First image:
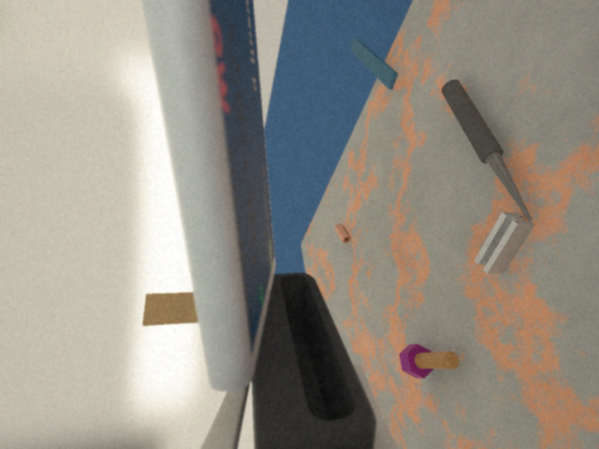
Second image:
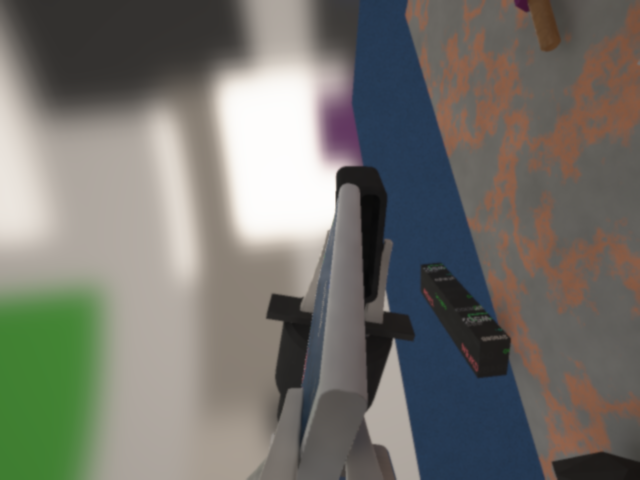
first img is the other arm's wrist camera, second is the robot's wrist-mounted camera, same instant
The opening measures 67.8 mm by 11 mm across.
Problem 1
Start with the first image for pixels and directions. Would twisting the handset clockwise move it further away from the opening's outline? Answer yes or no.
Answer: Yes
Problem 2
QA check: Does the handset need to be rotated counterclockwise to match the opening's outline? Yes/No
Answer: Yes
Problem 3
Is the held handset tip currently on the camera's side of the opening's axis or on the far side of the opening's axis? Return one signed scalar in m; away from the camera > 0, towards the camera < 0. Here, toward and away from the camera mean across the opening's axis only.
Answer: 0.0059
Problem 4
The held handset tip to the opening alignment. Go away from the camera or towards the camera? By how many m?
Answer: towards, 0.0059 m
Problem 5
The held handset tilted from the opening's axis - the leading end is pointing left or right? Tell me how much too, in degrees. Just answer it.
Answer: right, 4 deg
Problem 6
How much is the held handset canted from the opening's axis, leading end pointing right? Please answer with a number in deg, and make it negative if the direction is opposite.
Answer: 4
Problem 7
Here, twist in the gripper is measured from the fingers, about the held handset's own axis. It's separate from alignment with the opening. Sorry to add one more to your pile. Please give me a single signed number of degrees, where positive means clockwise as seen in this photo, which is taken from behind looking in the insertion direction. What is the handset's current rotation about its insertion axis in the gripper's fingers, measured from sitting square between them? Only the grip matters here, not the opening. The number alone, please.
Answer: 11
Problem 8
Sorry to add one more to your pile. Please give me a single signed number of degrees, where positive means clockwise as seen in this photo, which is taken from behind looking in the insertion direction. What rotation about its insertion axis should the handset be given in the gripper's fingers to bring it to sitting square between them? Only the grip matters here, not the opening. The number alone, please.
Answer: -11
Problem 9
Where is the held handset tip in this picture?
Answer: [251, 308]
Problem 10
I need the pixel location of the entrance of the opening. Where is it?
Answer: [307, 325]
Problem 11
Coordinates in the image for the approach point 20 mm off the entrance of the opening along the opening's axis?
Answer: [308, 267]
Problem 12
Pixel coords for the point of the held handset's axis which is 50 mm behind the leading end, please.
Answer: [232, 149]
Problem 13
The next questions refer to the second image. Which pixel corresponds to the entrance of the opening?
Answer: [366, 250]
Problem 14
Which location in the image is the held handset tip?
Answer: [337, 240]
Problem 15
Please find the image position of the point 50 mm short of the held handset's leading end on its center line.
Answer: [332, 294]
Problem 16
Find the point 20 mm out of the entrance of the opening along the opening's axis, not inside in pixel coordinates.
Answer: [369, 269]
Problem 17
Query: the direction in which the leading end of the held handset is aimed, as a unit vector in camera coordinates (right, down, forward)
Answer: [0.08, -0.47, 0.88]
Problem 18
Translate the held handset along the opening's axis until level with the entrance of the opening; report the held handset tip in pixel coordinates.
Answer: [337, 237]
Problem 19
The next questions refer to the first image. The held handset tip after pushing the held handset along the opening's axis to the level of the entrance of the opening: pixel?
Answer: [251, 316]
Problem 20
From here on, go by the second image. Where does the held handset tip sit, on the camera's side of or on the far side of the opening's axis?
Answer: camera's side
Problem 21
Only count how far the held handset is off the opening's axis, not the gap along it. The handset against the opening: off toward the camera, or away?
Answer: toward the camera
